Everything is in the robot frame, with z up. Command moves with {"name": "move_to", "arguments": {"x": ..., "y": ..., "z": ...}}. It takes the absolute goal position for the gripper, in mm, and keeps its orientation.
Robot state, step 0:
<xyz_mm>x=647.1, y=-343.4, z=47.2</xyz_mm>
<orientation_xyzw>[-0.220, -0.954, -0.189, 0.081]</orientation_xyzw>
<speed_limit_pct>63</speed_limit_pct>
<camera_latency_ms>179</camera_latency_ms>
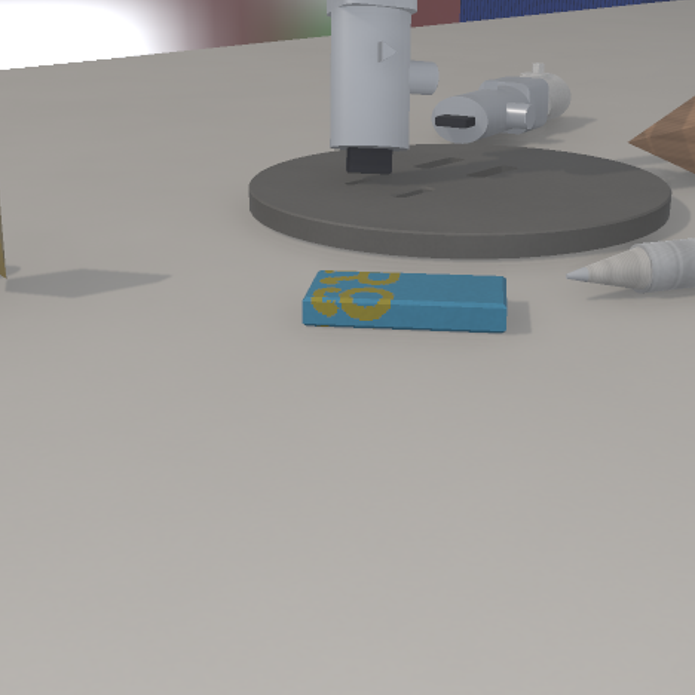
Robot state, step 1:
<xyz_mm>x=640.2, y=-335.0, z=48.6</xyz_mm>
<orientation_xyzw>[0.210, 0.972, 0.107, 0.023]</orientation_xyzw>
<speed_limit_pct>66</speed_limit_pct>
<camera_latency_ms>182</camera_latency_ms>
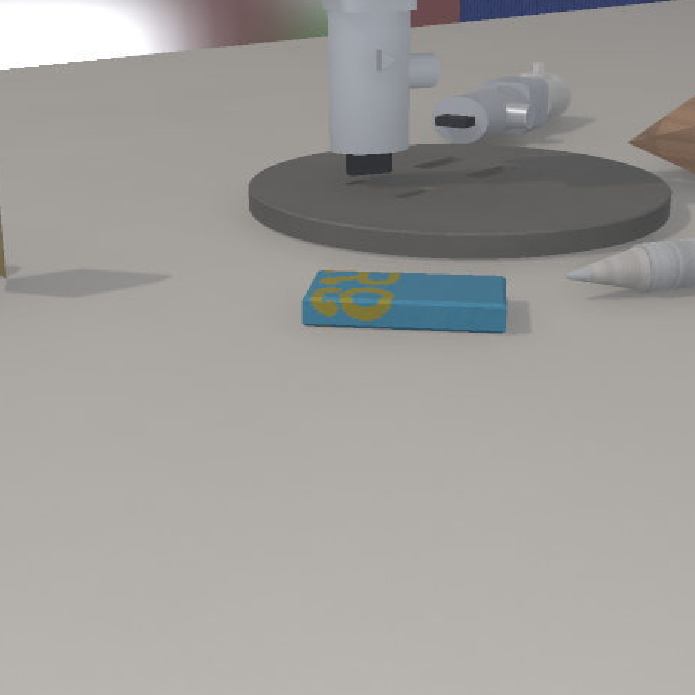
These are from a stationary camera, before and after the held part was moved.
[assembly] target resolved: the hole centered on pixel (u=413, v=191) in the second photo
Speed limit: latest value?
66%
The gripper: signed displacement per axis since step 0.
x=-6.9, y=8.4, z=1.4
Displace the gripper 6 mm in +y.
{"name": "move_to", "arguments": {"x": 640.2, "y": -329.0, "z": 48.6}}
